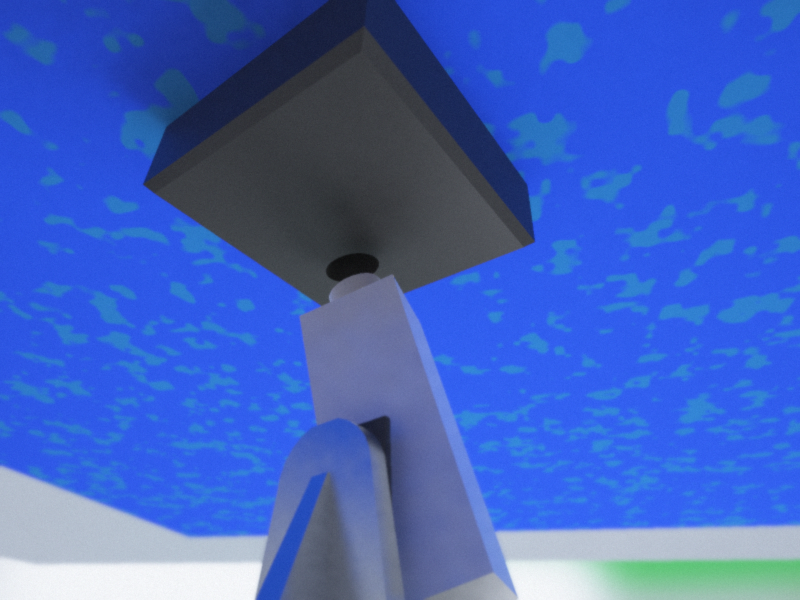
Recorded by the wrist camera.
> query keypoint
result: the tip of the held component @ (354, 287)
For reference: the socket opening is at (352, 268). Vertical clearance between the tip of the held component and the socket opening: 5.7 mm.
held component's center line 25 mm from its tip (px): (378, 380)
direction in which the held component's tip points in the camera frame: [-0.24, -0.70, 0.67]
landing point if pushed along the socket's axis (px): (356, 266)
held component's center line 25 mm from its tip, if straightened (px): (344, 395)
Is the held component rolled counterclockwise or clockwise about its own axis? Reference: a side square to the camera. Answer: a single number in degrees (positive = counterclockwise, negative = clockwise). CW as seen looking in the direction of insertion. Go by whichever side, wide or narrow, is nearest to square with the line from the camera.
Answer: 14
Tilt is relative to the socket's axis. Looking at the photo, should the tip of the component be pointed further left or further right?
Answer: It should be pointed further right.
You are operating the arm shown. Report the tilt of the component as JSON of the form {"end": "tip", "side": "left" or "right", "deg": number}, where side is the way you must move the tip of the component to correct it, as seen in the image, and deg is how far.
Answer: {"end": "tip", "side": "right", "deg": 14}
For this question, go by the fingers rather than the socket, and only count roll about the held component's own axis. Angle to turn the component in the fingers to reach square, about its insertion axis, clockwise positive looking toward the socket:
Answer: -16°
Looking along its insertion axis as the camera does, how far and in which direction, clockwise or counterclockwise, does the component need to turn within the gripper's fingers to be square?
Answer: It needs to turn 16° counterclockwise in the fingers.
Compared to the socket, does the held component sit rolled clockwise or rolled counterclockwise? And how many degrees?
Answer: 16° clockwise
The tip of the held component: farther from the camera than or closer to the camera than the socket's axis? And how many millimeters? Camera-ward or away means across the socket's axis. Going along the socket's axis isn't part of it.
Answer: 0.7 mm closer
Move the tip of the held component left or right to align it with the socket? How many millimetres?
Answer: 0.9 mm left
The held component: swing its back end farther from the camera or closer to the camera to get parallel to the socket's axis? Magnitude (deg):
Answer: 12° farther
